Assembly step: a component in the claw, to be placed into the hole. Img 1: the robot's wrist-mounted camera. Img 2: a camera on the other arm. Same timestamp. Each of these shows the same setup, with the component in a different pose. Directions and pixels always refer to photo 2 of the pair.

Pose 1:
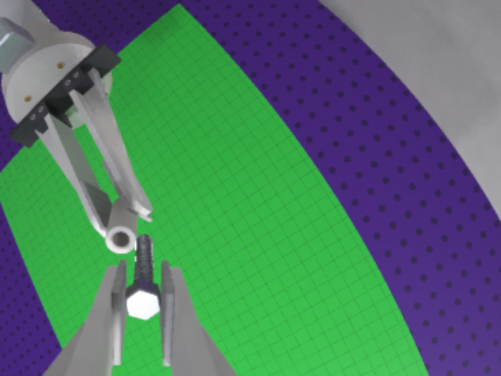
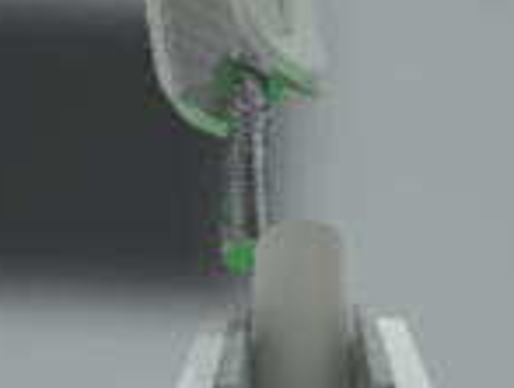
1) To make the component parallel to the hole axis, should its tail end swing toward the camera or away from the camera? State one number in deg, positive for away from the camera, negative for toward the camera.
1
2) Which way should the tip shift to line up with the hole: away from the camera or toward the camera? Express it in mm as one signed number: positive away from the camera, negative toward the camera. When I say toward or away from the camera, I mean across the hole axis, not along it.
-7
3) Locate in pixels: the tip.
x=244, y=256
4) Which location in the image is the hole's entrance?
x=302, y=250

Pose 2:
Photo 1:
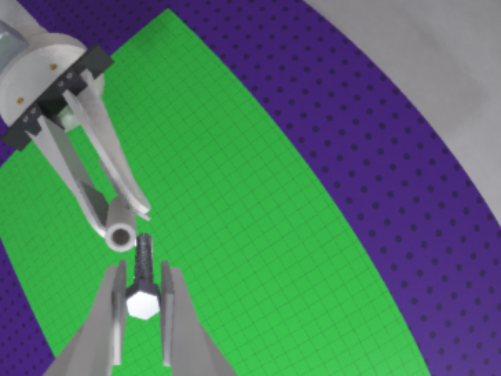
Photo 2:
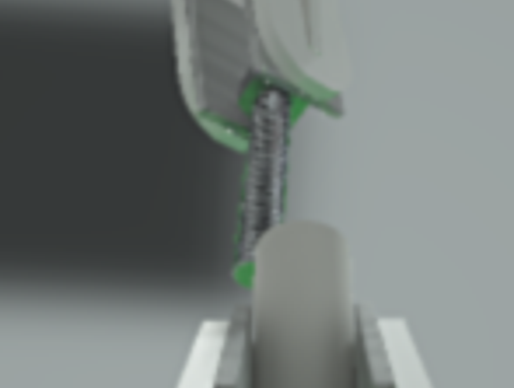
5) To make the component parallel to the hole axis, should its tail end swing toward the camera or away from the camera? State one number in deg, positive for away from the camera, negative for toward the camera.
0
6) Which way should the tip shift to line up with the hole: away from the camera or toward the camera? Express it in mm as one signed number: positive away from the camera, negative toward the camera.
-8
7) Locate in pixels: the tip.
x=255, y=275
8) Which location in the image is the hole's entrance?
x=302, y=250
